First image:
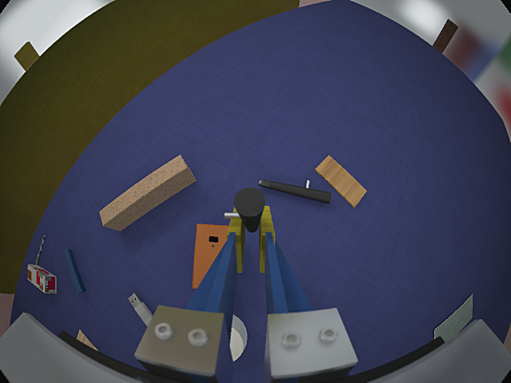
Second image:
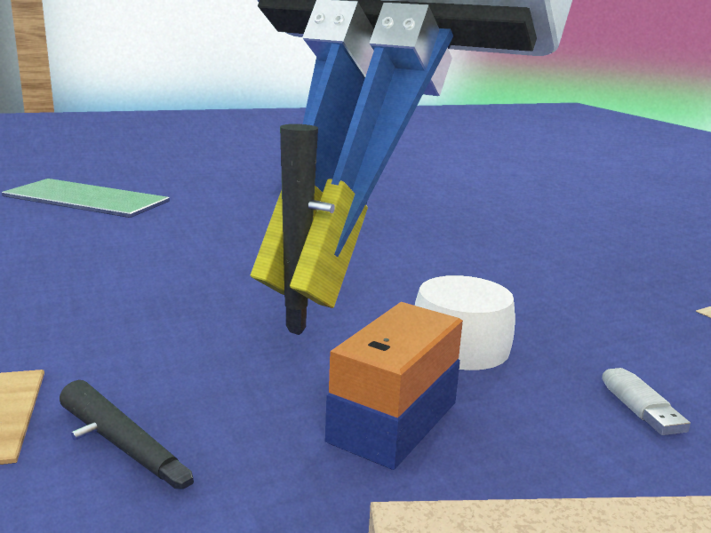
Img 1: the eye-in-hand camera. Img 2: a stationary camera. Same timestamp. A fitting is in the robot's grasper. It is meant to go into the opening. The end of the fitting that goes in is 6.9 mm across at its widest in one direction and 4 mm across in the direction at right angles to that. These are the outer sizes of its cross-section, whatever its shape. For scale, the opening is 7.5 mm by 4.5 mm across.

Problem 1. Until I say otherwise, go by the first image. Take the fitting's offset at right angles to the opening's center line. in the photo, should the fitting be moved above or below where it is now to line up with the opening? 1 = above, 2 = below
2

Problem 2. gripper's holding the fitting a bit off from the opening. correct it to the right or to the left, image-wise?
to the left
